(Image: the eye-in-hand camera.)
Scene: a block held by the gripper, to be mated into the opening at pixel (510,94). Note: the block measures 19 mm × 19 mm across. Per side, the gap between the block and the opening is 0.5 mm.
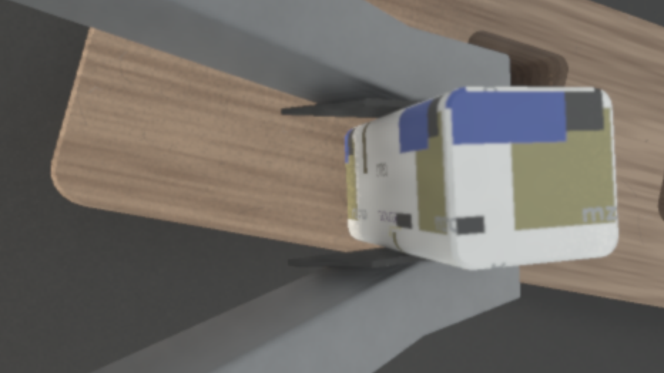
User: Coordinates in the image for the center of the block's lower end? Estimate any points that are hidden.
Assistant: [404, 181]
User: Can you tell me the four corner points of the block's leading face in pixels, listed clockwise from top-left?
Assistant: [346, 130], [454, 128], [458, 229], [351, 238]
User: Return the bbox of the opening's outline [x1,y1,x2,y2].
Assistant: [445, 26, 571, 159]
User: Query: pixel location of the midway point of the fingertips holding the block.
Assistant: [473, 178]
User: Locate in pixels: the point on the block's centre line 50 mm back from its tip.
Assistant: [495, 177]
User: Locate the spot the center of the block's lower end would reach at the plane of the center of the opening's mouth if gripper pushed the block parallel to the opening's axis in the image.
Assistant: [401, 180]
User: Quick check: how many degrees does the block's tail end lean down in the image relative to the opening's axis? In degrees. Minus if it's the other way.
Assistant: -4
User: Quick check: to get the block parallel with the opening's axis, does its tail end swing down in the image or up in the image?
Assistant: Down
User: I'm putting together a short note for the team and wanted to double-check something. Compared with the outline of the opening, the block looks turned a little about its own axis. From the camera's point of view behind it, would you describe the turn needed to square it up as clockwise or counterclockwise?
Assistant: Clockwise
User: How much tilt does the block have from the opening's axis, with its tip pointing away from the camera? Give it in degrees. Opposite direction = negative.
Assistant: 0
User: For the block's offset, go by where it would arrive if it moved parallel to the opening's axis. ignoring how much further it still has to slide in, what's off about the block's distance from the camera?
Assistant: it's too close
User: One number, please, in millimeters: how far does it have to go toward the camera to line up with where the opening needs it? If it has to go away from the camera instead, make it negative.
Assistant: -19.3 mm
